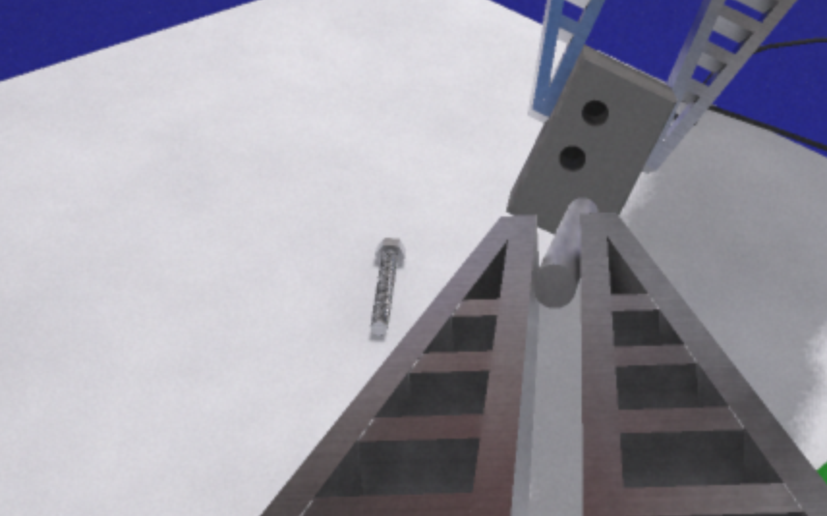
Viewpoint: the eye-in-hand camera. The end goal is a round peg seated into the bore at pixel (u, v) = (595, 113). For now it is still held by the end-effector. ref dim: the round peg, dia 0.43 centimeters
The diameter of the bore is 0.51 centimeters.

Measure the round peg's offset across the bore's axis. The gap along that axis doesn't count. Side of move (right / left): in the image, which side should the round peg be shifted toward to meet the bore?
Right
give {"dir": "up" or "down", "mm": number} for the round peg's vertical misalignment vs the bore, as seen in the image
{"dir": "down", "mm": 3.1}
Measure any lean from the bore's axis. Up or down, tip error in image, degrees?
Down 6°
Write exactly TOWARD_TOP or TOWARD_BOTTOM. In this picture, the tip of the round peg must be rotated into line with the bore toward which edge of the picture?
TOWARD_TOP
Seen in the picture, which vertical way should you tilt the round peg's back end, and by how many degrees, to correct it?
Down, 6°
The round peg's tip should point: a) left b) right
a
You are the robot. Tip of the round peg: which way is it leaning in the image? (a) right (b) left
a
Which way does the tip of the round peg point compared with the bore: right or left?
Right
